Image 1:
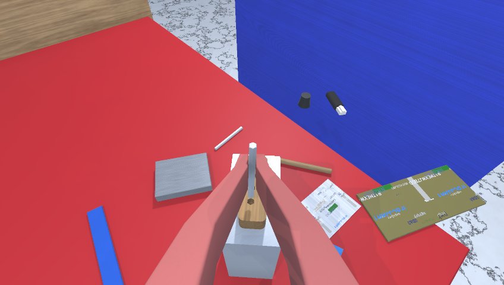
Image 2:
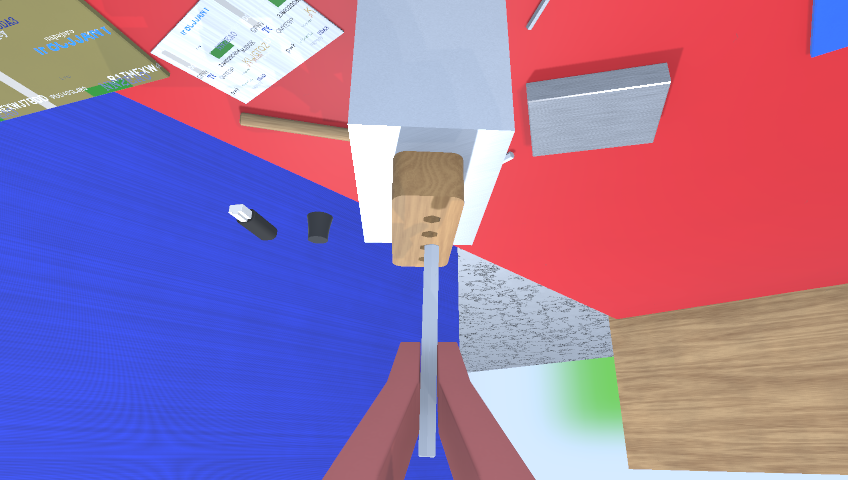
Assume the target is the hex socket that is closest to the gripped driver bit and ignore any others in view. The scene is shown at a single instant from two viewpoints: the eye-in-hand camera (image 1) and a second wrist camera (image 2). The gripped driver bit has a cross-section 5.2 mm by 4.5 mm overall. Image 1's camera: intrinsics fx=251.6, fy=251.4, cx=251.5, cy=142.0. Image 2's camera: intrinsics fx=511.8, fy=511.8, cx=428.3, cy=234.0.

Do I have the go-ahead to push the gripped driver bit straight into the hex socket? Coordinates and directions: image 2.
No. Roll the gripped driver bit 3.5° clockwise, as seen from its back end. Then slide it straight in.
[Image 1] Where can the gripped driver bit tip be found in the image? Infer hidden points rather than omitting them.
(250, 195)
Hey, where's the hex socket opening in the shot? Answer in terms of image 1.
(250, 201)
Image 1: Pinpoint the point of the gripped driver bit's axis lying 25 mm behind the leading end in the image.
(251, 177)
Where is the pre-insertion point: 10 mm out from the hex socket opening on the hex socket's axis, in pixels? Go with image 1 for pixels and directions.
(250, 195)
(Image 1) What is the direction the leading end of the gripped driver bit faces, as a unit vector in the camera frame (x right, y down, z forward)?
[-0.02, 0.65, 0.76]
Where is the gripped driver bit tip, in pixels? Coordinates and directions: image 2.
(431, 246)
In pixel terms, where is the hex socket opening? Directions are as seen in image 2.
(431, 219)
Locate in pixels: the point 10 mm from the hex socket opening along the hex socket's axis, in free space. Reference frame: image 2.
(431, 248)
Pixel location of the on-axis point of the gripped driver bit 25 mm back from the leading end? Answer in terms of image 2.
(429, 325)
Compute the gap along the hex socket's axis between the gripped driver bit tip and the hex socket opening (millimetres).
9.2
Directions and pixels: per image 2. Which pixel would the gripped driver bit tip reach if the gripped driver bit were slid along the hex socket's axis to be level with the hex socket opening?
(431, 219)
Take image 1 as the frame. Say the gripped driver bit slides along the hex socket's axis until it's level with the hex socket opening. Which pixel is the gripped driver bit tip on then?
(250, 201)
